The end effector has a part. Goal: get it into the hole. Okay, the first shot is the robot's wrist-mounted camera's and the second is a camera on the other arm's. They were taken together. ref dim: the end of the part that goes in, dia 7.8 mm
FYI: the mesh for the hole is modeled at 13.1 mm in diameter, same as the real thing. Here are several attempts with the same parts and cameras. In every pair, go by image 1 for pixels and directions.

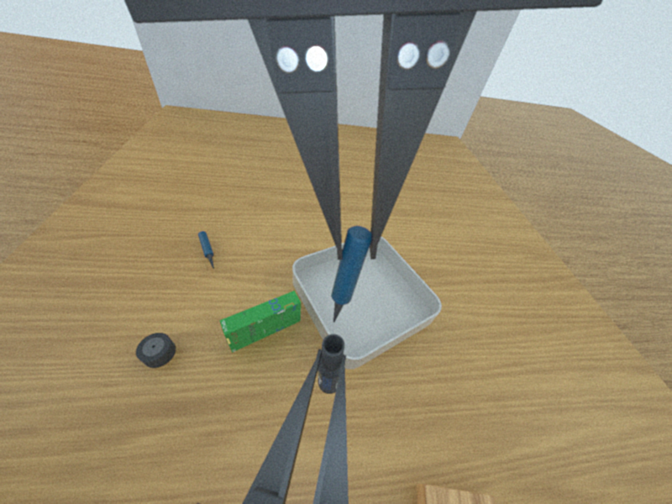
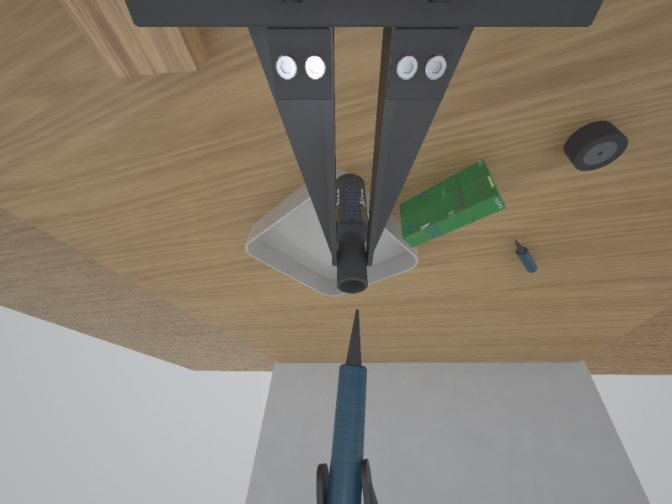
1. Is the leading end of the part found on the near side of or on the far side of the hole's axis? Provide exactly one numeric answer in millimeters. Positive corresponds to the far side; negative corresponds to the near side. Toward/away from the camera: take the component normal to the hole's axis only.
13.7
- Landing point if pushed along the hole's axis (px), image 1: (333, 325)
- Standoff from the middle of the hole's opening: 6.5 mm

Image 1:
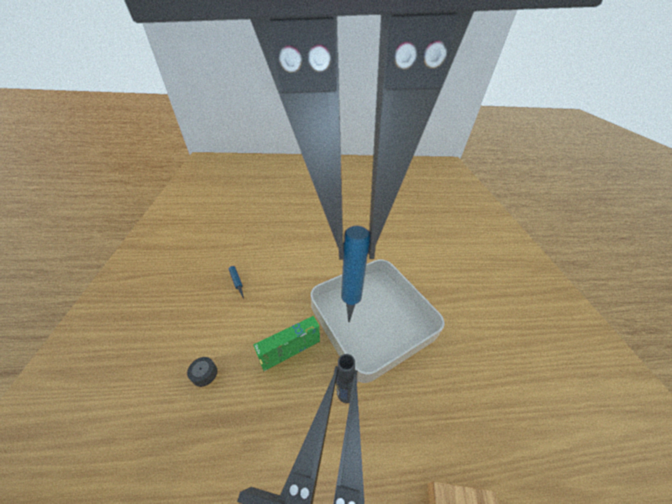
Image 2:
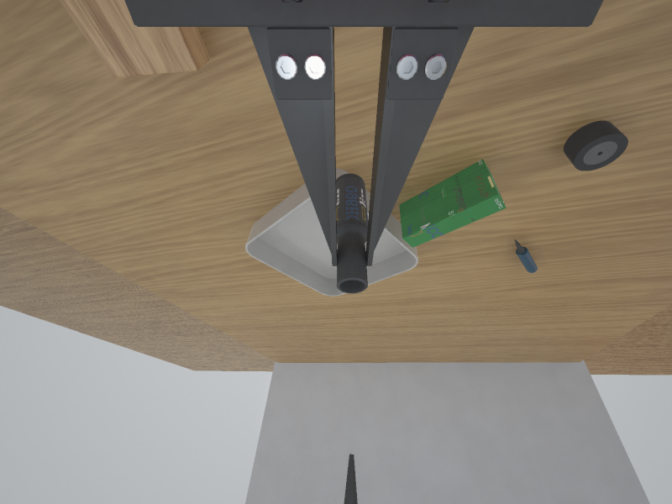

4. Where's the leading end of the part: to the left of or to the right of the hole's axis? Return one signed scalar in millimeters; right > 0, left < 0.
2.0

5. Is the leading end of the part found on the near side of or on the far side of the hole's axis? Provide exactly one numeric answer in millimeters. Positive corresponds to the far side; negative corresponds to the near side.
-0.2
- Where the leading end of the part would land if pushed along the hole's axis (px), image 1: (348, 362)
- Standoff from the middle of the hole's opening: 66.7 mm
